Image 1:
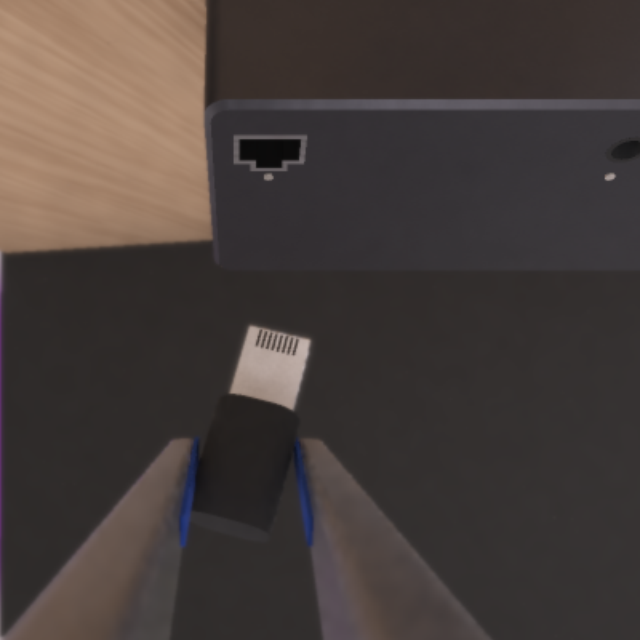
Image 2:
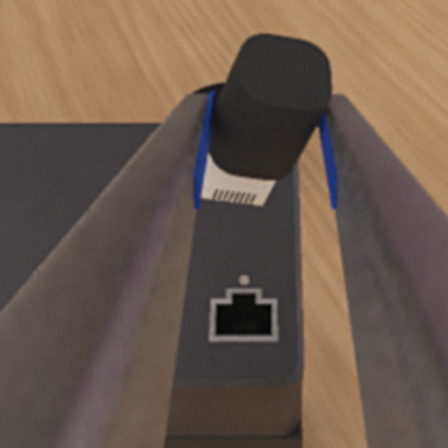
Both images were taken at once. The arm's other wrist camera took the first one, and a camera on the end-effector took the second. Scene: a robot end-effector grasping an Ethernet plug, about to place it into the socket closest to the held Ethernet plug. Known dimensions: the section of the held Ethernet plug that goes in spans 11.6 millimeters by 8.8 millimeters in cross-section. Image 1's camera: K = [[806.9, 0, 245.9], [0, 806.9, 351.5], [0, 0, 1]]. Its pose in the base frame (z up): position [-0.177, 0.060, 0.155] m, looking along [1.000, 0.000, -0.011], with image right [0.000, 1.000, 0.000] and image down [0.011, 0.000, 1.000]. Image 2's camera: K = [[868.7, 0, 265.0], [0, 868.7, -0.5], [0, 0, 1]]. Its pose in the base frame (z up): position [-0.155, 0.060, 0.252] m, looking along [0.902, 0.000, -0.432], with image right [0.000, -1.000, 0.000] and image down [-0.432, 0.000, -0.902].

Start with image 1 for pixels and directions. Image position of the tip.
(279, 339)

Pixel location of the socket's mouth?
(269, 150)

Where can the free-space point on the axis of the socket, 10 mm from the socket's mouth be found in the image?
(270, 193)

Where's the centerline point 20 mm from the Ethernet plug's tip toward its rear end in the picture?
(252, 437)

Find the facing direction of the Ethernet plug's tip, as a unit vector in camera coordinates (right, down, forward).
[0.26, -0.89, 0.38]

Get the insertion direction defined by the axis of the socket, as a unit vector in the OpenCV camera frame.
[0.00, -0.92, 0.39]

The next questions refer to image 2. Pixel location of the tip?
(231, 186)

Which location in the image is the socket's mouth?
(243, 319)

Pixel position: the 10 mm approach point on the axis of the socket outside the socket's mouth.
(242, 299)

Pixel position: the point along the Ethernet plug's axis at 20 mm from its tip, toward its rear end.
(259, 128)

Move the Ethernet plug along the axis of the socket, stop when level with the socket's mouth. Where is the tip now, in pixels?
(236, 269)

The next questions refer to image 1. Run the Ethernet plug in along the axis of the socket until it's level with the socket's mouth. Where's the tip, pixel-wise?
(276, 183)

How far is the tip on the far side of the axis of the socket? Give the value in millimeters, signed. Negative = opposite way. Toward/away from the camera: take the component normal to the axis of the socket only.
11.0

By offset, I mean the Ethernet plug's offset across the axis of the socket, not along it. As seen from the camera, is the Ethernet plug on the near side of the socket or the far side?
far

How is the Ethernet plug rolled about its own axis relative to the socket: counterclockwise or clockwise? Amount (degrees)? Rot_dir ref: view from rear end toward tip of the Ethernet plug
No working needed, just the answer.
0 degrees

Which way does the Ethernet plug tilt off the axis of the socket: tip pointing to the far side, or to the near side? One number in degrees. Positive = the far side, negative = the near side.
1

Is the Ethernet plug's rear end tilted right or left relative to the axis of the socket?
left

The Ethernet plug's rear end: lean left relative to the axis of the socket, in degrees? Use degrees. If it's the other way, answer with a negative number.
15
